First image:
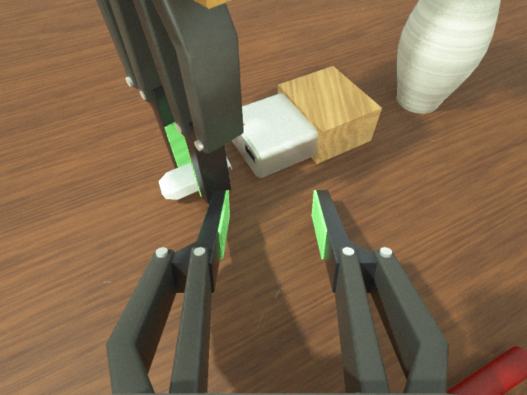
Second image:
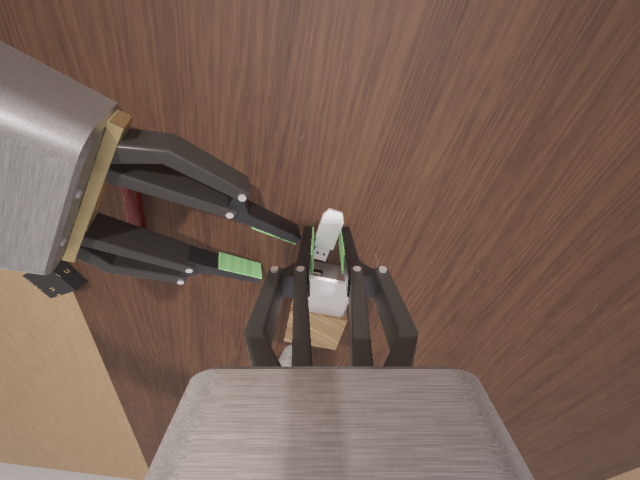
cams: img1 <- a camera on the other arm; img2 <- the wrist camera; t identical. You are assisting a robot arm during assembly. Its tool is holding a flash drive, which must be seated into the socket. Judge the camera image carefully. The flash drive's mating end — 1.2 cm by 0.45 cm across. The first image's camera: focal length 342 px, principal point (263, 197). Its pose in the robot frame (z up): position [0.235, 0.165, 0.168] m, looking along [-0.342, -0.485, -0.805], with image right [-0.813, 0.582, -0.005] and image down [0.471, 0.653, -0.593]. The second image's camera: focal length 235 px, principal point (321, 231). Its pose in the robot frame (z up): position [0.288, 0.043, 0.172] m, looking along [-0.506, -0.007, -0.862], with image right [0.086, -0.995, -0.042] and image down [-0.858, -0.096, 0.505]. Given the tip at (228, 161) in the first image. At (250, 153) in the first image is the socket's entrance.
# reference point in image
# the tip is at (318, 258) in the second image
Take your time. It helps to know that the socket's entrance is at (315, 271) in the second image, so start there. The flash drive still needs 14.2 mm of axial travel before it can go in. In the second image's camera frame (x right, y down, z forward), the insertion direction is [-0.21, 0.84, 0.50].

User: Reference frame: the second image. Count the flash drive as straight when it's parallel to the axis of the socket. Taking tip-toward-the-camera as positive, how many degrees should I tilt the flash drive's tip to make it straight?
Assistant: -11 degrees

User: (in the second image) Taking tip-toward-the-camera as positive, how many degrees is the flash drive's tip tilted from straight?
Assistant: 11 degrees
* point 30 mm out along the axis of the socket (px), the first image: (203, 171)
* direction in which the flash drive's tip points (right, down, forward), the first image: [0.91, -0.41, 0.07]
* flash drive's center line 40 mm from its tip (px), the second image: (335, 213)
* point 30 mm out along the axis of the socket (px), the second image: (322, 242)
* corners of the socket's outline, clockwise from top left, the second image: (308, 267), (322, 270), (322, 274), (307, 271)
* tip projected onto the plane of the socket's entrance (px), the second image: (315, 271)
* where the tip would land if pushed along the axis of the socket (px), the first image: (250, 153)
